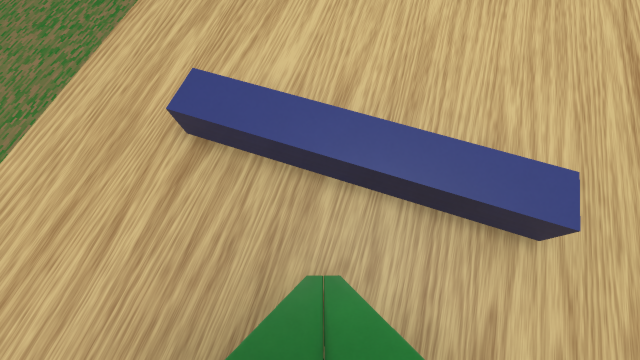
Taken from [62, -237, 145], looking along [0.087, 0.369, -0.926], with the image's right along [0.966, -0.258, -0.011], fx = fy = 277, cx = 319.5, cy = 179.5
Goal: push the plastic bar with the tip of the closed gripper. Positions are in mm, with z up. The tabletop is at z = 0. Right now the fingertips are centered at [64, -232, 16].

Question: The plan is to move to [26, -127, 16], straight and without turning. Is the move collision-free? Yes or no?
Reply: No
